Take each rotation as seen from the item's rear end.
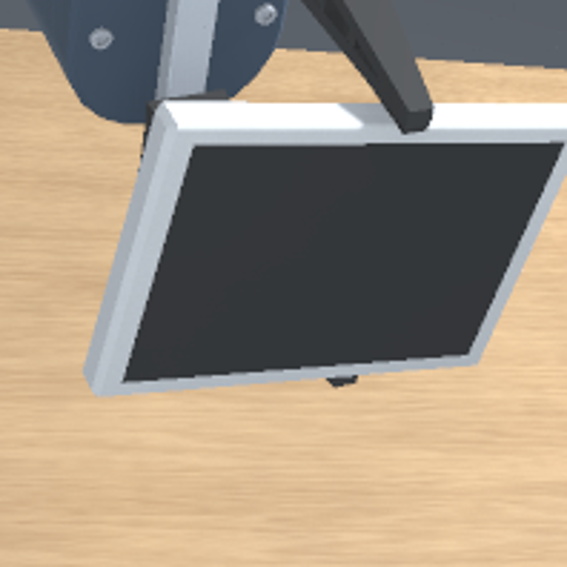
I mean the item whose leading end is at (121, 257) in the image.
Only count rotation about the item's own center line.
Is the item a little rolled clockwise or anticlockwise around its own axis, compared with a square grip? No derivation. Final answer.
Clockwise
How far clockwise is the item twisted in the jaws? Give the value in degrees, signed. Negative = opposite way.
5
